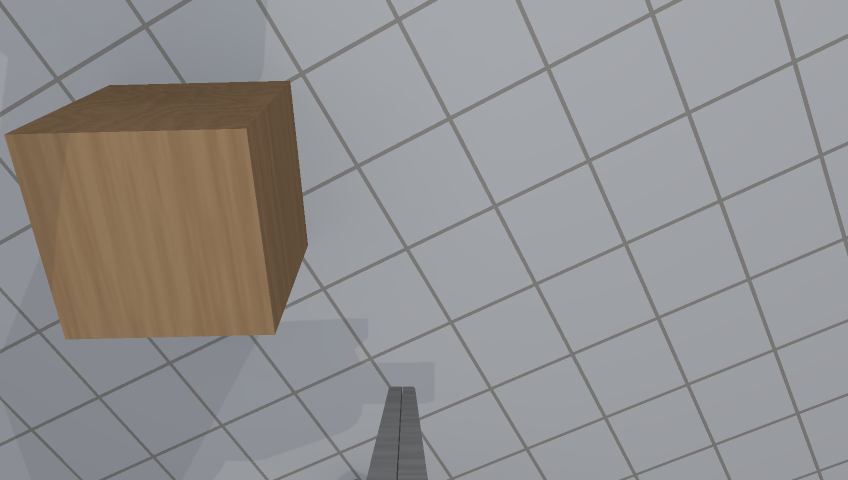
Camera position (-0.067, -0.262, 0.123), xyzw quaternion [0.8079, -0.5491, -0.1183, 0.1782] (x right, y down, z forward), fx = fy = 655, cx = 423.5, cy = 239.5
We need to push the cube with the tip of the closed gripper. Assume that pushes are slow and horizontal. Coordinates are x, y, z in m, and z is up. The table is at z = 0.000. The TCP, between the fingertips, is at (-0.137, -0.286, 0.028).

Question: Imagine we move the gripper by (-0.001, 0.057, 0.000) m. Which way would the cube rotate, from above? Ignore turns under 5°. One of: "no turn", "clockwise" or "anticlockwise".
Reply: clockwise

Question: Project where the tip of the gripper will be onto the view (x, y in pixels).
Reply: (78, 298)

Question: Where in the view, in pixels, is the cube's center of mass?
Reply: (185, 200)

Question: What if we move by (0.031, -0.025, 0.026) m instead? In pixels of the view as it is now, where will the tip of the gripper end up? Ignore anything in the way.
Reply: (664, 396)
